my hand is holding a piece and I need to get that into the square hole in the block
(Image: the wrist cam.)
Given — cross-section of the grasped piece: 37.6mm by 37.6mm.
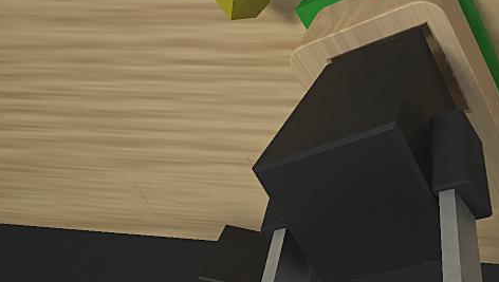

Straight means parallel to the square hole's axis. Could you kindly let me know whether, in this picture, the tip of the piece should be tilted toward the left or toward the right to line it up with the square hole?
The tip should be tilted toward the left.
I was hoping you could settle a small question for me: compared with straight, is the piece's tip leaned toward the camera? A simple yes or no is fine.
No
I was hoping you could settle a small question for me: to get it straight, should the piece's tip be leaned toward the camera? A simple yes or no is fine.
Yes
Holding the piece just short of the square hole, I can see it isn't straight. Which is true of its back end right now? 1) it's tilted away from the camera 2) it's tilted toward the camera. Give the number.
2
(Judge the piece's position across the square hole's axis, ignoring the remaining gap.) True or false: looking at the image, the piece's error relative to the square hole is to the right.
False
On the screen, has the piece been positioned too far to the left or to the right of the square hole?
It has been positioned too far to the left.
